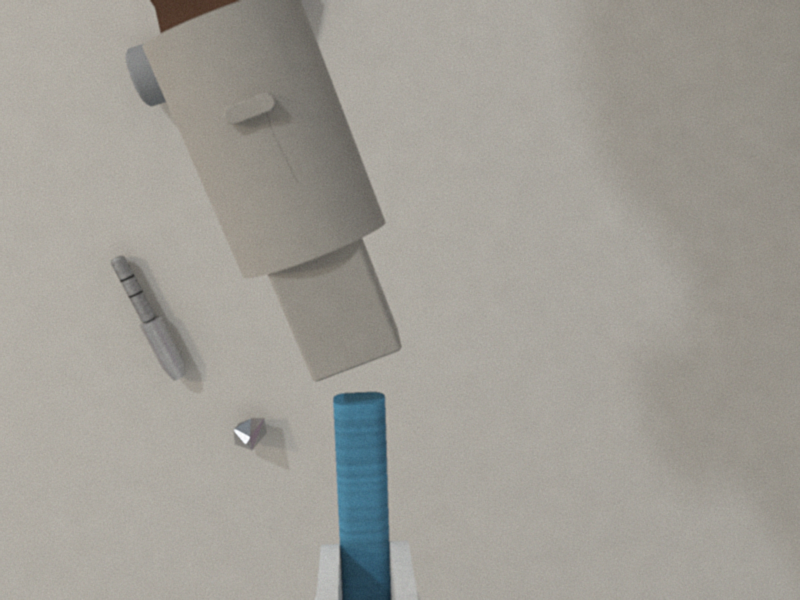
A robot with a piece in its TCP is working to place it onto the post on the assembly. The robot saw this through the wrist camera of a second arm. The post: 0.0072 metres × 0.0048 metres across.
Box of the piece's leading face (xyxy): [313, 328, 403, 384]
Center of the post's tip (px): [359, 398]

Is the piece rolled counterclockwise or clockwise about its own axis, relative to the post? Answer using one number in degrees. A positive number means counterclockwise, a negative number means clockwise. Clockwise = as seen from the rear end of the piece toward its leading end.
0
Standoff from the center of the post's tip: 6.1 mm
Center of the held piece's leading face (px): [357, 355]

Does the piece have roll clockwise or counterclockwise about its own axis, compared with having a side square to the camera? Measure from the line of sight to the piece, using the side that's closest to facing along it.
Clockwise
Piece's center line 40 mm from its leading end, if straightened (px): [345, 45]
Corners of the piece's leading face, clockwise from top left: [316, 359], [398, 328], [403, 350], [313, 384]
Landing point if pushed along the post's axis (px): [359, 398]

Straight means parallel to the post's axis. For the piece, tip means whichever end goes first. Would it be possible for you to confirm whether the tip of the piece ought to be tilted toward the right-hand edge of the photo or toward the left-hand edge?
It ought to be tilted toward the left-hand edge.

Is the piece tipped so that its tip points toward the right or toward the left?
Its tip points toward the right.
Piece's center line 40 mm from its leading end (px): [239, 66]
